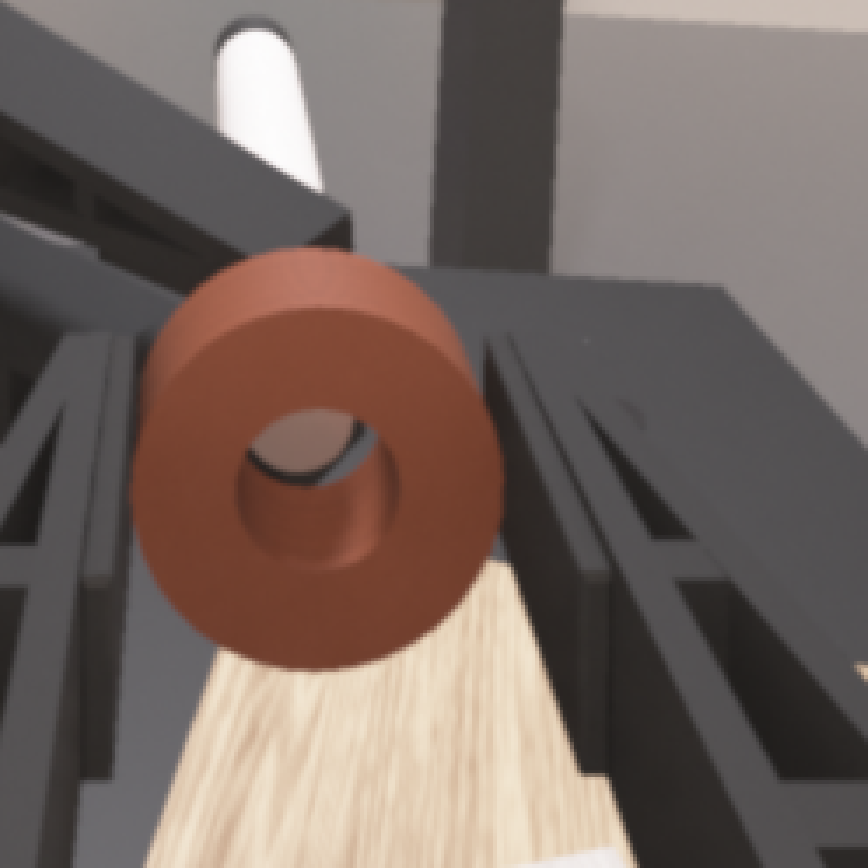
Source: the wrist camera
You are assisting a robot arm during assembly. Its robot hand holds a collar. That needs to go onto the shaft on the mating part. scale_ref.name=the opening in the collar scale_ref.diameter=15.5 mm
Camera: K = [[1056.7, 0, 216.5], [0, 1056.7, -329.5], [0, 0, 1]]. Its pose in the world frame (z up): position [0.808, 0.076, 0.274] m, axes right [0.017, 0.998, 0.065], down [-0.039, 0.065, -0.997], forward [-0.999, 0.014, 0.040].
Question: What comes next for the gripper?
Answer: It's lined up and straight, so push it straight on.
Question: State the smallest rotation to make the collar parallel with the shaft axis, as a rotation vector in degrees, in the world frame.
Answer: [0, 0, 0]
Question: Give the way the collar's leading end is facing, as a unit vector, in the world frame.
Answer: [-1.00, -0.01, 0.06]
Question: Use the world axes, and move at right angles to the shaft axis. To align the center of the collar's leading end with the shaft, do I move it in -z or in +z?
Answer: -z
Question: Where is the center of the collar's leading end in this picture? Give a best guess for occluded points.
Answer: (307, 414)
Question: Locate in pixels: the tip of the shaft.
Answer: (298, 418)
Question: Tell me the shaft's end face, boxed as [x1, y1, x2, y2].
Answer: [244, 365, 352, 471]
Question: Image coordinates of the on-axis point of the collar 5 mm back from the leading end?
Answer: (312, 451)
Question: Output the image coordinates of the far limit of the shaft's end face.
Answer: (305, 471)
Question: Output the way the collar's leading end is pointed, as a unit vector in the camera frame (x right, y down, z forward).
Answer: [-0.02, -0.02, 1.00]
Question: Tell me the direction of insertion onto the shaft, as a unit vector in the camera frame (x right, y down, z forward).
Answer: [-0.01, -0.03, 1.00]
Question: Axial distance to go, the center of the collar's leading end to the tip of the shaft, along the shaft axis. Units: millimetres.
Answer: 1.2 mm
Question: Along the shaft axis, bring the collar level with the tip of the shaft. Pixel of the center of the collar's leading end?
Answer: (306, 406)
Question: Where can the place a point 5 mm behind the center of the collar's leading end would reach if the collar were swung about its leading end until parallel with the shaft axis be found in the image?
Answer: (312, 451)
